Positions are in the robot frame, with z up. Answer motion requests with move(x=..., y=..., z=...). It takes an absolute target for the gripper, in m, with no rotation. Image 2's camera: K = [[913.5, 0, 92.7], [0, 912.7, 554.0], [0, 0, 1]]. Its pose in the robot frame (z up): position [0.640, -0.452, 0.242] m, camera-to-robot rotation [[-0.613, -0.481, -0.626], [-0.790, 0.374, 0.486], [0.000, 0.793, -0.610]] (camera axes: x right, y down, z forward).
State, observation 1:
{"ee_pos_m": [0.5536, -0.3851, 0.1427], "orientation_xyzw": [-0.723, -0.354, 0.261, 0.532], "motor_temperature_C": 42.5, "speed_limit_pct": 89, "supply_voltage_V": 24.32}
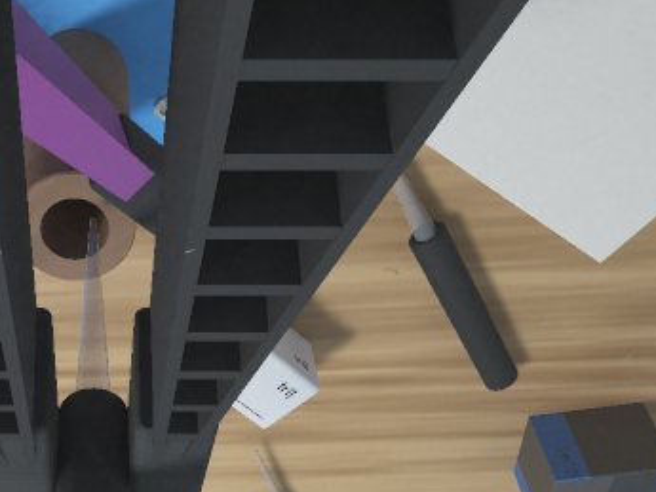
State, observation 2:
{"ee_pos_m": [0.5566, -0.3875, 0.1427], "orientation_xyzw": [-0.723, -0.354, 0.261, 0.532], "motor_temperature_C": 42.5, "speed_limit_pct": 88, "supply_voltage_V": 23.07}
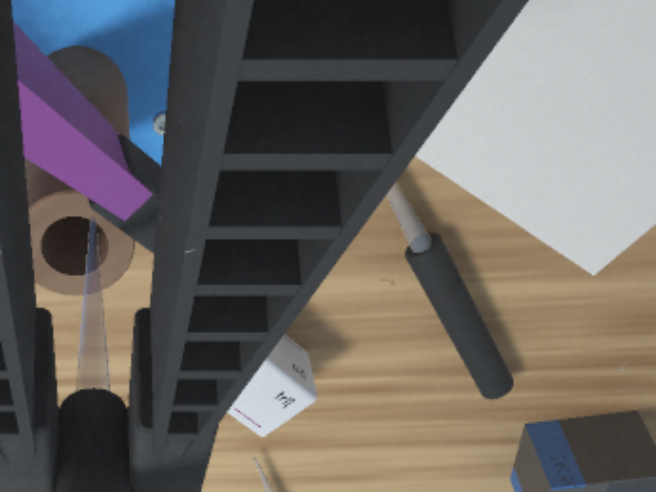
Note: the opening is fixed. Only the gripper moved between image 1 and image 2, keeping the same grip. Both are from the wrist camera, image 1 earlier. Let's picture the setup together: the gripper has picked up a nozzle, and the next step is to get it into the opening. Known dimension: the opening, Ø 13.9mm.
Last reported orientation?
[-0.723, -0.354, 0.261, 0.532]
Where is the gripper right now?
[0.5566, -0.3875, 0.1427]
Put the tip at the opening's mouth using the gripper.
move(x=0.5520, y=-0.3791, z=0.1386)
